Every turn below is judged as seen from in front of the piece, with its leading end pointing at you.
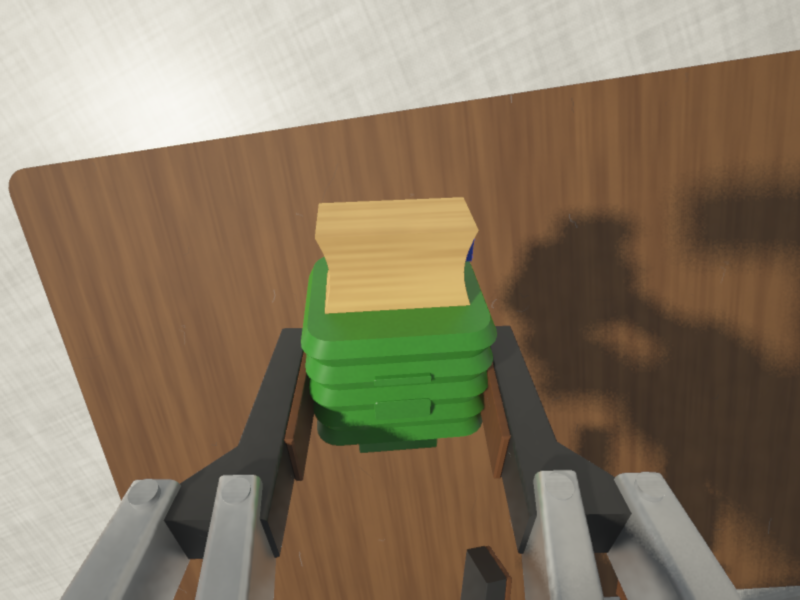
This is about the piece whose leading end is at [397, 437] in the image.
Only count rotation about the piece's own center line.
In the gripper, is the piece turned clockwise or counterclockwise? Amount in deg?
clockwise, 4°
